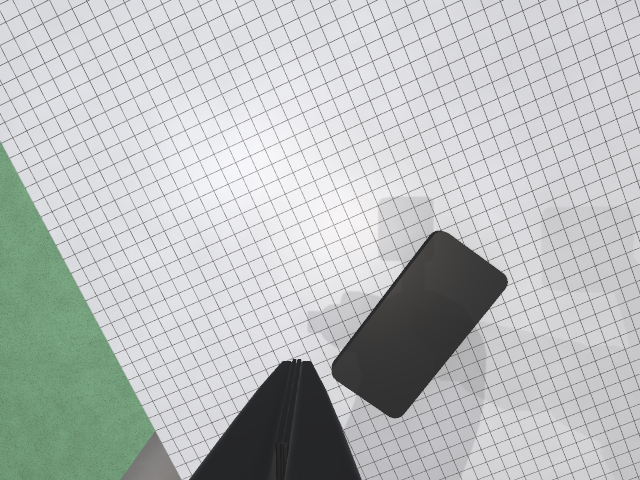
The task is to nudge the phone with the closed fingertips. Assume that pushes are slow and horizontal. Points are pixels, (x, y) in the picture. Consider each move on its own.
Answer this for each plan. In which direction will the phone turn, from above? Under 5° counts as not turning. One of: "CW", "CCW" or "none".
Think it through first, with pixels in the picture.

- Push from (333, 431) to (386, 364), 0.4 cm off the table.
Center of mass: (416, 326)
The line of the push goes through the center of mass.
That leaves almost no lever to turn it.
Answer: none

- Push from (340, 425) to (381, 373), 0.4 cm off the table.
Center of mass: (416, 326)
Looking along the push, its line passes 0.1 cm right of the center of mass.
That leaves almost no lever to turn it.
Answer: none

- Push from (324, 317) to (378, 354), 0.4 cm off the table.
Center of mass: (416, 326)
Looking along the push, its line passes 3.5 cm right of the center of mass.
Pushing on the right turns it counterclockwise.
Answer: CCW
